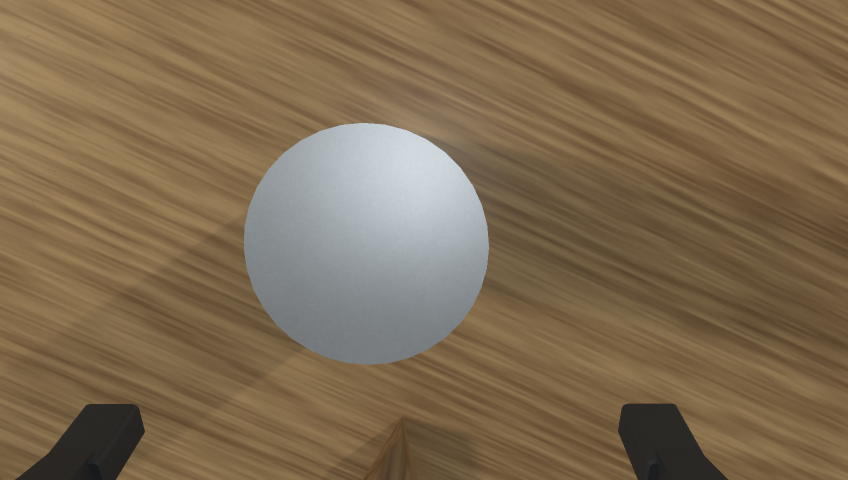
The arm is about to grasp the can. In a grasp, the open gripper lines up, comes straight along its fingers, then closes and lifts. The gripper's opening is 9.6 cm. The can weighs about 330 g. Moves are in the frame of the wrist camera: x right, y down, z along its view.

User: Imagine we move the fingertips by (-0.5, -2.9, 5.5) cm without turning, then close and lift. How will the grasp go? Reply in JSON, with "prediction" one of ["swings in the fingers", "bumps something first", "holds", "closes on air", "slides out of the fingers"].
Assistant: {"prediction": "holds"}

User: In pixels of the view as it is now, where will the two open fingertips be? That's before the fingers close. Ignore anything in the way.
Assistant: (213, 263) and (541, 262)

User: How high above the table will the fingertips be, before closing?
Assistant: 10.9 cm
